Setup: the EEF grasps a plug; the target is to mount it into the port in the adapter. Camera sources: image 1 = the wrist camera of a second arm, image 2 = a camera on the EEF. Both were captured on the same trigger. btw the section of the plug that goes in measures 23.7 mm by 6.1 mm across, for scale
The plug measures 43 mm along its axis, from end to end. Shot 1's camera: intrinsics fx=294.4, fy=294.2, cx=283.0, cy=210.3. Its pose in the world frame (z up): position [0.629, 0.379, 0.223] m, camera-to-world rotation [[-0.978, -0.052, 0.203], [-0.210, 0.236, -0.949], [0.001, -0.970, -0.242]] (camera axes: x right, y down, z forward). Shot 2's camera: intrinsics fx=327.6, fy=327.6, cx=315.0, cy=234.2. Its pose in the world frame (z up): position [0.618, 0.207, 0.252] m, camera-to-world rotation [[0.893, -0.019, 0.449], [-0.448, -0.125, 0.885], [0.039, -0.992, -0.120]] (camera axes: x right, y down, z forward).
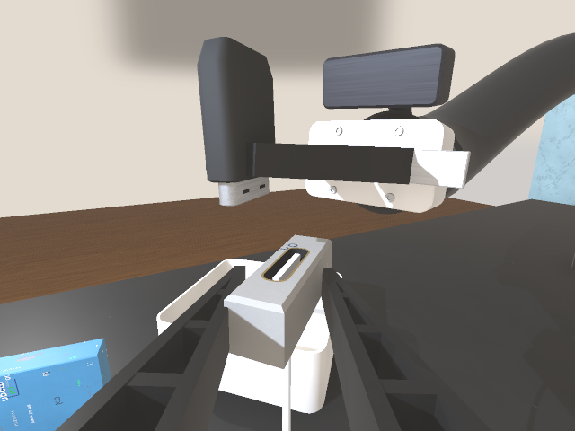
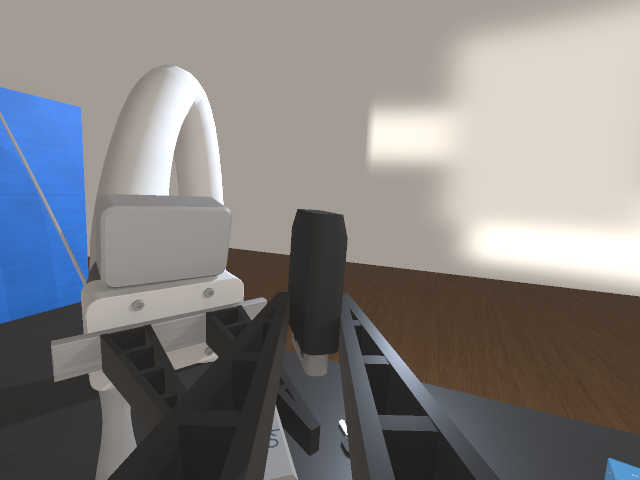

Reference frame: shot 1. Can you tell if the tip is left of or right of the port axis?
Left

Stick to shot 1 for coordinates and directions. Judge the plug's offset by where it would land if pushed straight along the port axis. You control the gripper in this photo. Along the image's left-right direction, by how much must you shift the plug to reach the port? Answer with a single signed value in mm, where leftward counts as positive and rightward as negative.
-12.5 mm

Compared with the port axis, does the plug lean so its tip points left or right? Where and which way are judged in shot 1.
Right

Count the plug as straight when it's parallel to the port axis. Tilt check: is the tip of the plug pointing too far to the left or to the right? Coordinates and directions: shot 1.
right

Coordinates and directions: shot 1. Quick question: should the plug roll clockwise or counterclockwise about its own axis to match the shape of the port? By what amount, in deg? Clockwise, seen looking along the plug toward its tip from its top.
Counterclockwise, 3 deg

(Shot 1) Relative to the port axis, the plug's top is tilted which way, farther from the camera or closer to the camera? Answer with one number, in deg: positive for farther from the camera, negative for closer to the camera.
+1

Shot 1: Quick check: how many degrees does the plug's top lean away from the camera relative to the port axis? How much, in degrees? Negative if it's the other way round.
+1

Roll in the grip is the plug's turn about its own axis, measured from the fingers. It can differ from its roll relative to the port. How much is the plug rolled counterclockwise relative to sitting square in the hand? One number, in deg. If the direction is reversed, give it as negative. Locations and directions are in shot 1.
+15

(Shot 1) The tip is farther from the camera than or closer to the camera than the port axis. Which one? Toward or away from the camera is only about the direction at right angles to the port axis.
Farther
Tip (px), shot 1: [246, 198]
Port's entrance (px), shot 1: [287, 262]
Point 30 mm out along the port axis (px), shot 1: [288, 163]
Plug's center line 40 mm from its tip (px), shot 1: [238, 63]
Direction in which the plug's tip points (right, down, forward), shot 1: [0.03, 0.97, 0.23]
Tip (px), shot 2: [307, 355]
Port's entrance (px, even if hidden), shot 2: [252, 411]
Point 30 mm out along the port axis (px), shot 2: [254, 316]
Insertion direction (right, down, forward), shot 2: [-0.04, 0.99, 0.12]
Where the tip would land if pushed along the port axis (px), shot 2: [305, 411]
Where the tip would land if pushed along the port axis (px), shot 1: [248, 250]
